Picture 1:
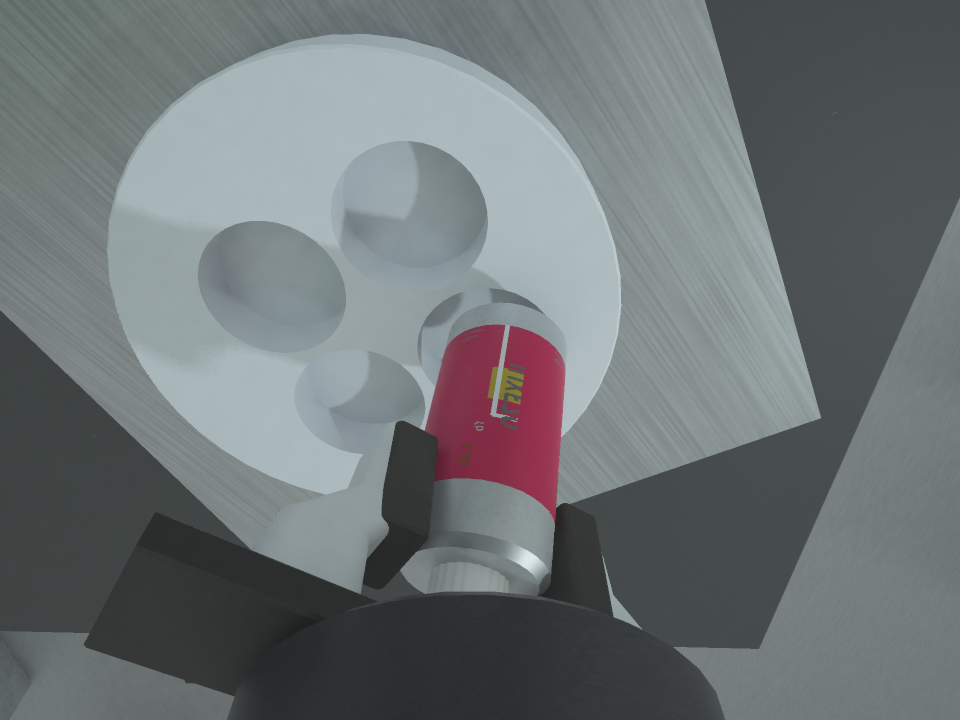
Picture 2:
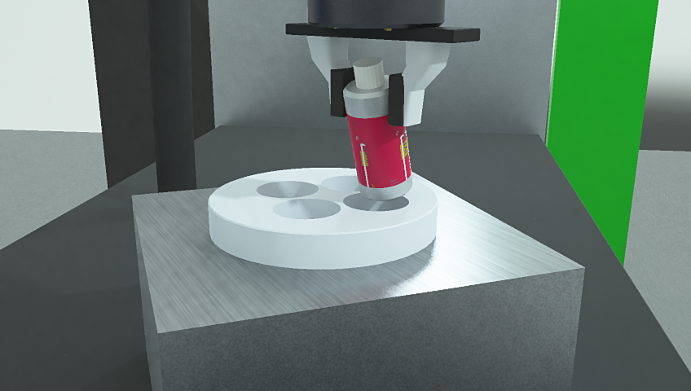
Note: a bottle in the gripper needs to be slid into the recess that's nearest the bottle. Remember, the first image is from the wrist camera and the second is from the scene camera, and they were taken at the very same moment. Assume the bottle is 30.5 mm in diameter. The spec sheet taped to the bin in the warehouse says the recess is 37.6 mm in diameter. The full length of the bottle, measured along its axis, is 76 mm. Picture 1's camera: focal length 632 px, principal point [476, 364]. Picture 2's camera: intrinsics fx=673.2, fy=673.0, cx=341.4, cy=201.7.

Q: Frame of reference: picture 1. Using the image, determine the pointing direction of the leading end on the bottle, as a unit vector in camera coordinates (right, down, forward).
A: [0.15, -0.73, 0.67]

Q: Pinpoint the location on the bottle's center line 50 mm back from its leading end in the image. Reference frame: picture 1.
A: [480, 514]

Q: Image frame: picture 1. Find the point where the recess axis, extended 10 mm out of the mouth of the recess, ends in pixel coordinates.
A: [486, 371]

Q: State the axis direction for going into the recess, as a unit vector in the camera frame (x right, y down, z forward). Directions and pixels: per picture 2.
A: [0.00, 0.96, 0.29]

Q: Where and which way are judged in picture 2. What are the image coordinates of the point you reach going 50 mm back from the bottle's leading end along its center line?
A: [374, 108]

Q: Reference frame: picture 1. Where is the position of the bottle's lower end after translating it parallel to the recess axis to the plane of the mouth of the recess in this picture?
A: [507, 331]

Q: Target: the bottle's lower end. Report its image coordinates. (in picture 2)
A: [386, 189]

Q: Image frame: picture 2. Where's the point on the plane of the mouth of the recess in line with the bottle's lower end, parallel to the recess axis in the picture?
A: [386, 198]

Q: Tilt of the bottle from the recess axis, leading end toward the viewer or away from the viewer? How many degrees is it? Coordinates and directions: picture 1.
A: Toward, 13.7°

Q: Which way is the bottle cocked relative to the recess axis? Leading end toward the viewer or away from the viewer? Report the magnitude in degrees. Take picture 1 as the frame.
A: Toward, 13.7°

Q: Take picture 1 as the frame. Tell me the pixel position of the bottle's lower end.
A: [507, 342]

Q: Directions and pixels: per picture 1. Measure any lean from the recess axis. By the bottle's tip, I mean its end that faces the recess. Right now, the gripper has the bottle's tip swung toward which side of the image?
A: Right

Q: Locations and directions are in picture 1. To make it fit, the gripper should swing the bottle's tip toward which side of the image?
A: Left

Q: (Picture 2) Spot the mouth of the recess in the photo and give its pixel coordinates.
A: [375, 201]

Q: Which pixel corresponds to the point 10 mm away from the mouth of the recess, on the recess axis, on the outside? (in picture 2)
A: [376, 184]

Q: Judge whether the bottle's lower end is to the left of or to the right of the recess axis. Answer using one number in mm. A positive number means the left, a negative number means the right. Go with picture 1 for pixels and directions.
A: -5.7

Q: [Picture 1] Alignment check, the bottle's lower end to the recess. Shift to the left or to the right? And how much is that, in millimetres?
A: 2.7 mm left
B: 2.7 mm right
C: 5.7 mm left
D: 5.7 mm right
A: C

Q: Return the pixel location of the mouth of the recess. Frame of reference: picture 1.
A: [486, 350]

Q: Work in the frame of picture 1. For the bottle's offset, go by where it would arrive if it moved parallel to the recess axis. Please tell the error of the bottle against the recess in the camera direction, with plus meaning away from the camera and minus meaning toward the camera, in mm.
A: -5.9 mm

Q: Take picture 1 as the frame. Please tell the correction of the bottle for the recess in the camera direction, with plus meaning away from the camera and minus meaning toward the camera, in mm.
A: +5.9 mm

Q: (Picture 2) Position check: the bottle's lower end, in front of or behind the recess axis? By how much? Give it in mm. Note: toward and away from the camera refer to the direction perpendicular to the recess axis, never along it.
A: Behind, 5.7 mm

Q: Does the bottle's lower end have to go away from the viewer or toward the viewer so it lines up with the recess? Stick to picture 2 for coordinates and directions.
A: Toward
